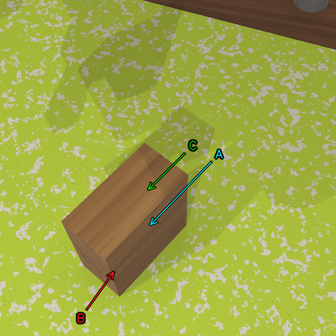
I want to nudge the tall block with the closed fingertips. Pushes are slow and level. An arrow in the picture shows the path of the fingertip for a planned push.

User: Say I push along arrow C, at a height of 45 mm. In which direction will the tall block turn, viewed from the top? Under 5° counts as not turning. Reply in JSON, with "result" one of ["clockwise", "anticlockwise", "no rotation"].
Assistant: {"result": "no rotation"}
